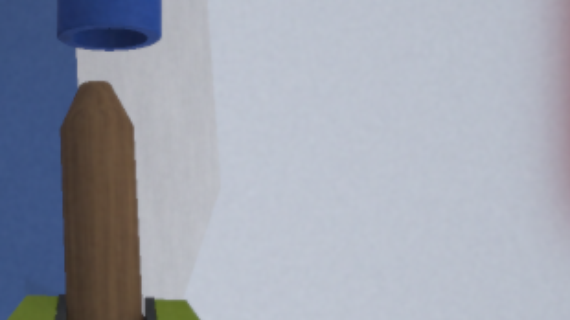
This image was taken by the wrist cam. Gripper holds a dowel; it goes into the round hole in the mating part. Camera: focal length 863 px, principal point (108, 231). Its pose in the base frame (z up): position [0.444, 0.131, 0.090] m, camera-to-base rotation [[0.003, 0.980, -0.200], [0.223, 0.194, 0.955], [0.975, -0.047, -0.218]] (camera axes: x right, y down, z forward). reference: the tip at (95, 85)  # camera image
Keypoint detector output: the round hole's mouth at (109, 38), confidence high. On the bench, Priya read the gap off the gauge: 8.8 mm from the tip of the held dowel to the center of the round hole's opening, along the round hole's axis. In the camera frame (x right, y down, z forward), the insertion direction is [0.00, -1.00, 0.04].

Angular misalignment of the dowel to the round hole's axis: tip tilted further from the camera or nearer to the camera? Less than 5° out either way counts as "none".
further
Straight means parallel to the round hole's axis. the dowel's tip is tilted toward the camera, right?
no
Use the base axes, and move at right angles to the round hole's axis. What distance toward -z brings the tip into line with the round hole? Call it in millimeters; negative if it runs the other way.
-2.3
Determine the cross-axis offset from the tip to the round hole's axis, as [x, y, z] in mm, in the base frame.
[-0.1, 1.3, 2.3]
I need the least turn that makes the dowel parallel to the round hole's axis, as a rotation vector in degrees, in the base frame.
[0, 4, 6]
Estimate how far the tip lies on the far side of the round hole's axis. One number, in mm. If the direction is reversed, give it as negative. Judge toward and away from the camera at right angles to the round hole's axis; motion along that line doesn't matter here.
-0.7
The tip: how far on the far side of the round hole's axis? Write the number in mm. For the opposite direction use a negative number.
-0.7
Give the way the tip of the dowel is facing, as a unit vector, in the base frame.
[-1.00, -0.05, -0.03]
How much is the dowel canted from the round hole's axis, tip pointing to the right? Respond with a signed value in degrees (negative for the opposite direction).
-2.5
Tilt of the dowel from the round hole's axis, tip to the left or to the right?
left
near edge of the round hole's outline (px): (109, 28)
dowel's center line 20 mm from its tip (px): (99, 194)
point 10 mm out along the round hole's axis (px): (109, 93)
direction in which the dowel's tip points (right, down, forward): [-0.04, -0.99, 0.16]
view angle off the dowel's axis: 71.3°
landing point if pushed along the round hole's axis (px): (95, 37)
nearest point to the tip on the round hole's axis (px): (109, 86)
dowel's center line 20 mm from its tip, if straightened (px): (94, 196)
